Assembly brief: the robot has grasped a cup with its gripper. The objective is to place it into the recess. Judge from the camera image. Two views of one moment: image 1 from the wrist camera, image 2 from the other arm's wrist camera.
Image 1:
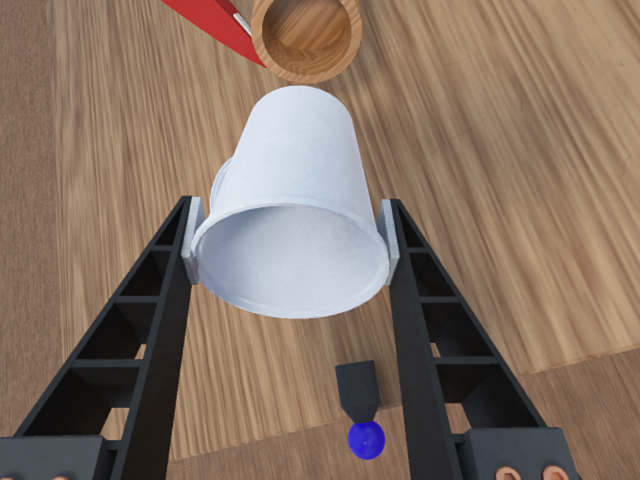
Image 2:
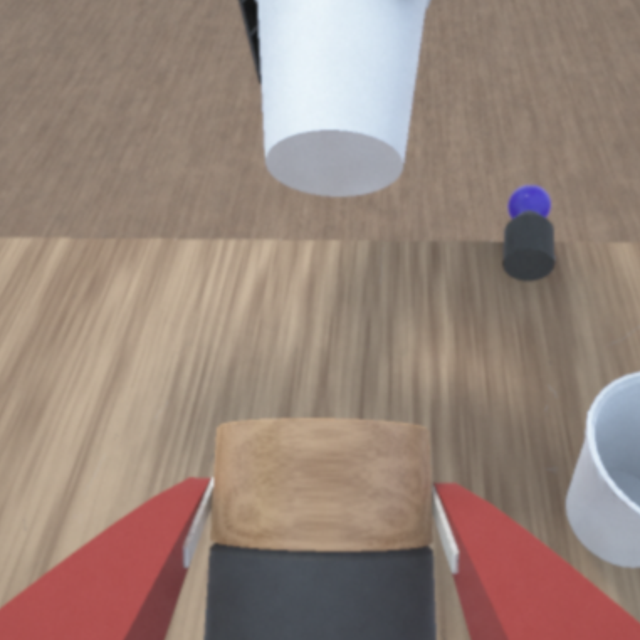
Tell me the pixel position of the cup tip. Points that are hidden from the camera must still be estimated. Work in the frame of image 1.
(301, 132)

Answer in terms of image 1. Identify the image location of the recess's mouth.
(306, 34)

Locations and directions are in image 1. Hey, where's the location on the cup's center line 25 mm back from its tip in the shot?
(297, 183)

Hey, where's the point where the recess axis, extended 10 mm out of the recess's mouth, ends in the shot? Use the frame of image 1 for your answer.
(307, 46)

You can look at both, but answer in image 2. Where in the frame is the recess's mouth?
(322, 429)

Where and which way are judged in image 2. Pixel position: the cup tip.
(334, 166)

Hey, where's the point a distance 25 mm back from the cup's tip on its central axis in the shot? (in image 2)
(337, 83)

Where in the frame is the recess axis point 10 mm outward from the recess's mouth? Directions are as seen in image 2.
(323, 387)

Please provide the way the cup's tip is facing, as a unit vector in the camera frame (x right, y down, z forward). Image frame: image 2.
[-0.05, 0.97, -0.24]

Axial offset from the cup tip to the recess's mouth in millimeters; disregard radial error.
68 mm

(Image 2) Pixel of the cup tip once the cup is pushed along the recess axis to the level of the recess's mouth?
(331, 428)

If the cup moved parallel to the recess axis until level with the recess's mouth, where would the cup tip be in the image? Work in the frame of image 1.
(300, 34)

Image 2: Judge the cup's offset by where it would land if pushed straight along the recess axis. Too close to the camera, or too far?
Too close.

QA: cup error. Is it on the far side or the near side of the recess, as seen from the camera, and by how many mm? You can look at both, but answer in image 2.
Near side, 2 mm

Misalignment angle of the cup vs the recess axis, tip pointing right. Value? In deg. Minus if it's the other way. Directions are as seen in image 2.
-2.0

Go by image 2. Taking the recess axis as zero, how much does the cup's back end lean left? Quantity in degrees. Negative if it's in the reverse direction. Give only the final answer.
-2.0

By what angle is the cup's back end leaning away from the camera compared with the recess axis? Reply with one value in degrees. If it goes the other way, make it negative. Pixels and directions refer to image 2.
-2.4

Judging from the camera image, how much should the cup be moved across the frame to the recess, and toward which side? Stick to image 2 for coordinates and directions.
2 mm toward the left

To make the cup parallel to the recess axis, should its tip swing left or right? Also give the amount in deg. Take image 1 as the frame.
3.1° left

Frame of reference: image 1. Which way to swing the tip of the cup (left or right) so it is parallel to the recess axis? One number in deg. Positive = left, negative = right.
3.1
